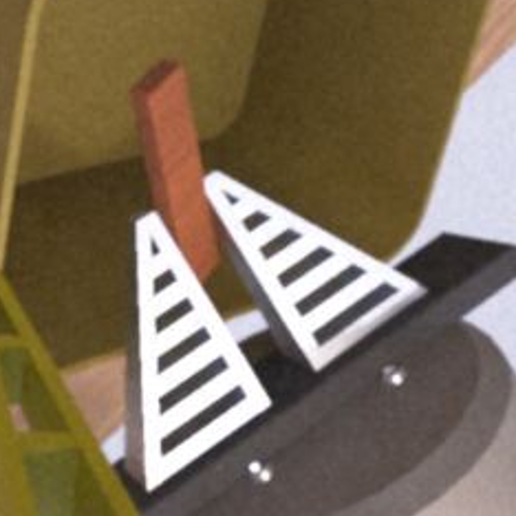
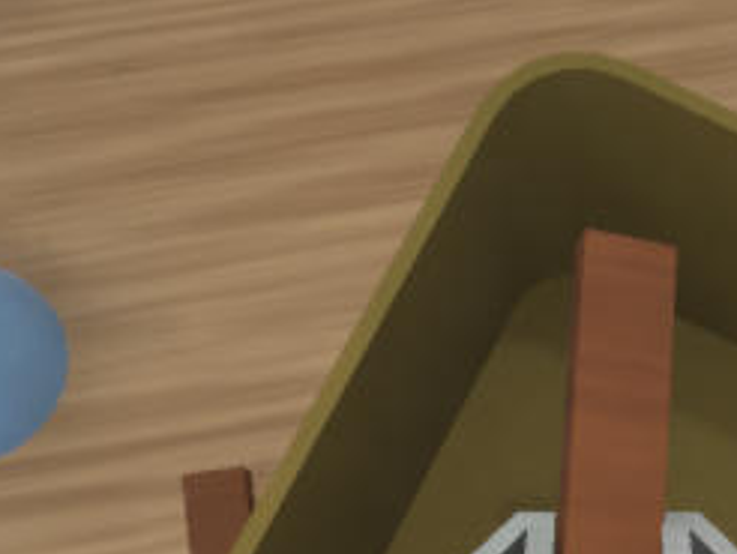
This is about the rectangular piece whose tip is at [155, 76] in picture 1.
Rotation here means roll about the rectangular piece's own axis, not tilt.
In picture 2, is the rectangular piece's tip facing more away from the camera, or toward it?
Away

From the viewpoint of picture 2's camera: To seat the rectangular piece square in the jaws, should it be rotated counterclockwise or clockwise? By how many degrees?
17.2 deg counterclockwise

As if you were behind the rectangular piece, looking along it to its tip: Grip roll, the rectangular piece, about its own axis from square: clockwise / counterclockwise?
Clockwise
